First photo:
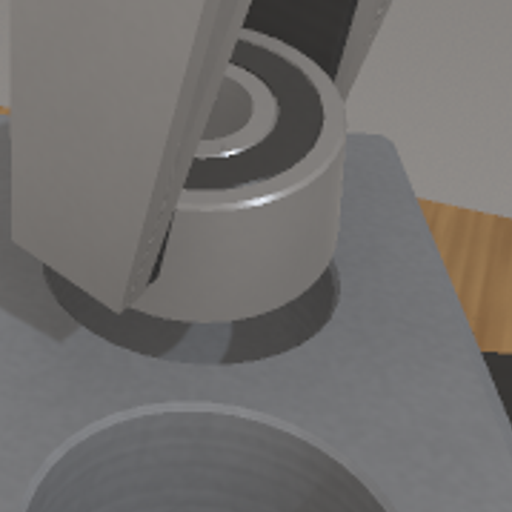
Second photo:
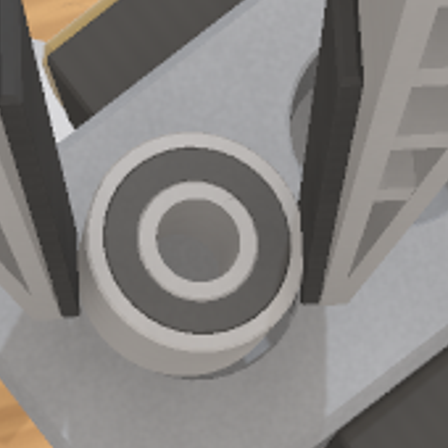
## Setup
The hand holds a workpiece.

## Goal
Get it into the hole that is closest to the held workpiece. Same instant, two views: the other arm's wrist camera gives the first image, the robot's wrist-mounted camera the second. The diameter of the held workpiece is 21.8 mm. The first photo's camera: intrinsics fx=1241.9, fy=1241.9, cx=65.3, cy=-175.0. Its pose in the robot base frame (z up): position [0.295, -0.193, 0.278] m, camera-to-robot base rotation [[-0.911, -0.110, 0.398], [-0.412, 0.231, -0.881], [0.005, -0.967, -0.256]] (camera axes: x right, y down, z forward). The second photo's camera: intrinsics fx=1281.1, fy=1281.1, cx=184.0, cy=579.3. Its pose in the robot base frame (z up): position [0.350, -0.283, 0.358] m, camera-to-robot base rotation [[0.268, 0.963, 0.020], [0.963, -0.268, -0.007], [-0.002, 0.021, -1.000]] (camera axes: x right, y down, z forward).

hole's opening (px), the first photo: [189, 263]
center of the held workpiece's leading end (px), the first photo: [195, 212]
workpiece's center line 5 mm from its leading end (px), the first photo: [196, 161]
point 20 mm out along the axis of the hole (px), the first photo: [206, 26]
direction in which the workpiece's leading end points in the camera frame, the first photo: [0.03, 0.90, 0.43]
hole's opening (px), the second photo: [196, 273]
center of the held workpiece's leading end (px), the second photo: [180, 273]
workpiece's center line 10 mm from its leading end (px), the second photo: [197, 241]
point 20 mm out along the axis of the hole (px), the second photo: [195, 220]
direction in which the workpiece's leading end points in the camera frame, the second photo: [-0.17, 0.07, 0.98]
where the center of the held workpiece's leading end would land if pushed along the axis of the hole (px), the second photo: [181, 281]
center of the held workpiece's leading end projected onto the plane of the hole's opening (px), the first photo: [193, 250]
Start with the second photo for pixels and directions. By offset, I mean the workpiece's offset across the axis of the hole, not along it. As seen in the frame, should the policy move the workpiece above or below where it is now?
Above
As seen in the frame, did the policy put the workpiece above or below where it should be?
Below
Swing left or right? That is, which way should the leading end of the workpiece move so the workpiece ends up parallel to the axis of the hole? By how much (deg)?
right, 10 degrees
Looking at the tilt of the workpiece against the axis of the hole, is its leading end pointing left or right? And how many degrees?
left, 10 degrees
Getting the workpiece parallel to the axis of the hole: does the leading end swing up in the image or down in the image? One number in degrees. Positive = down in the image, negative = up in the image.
-4
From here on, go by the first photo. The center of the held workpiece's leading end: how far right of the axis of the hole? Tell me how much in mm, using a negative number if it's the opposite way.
0.2
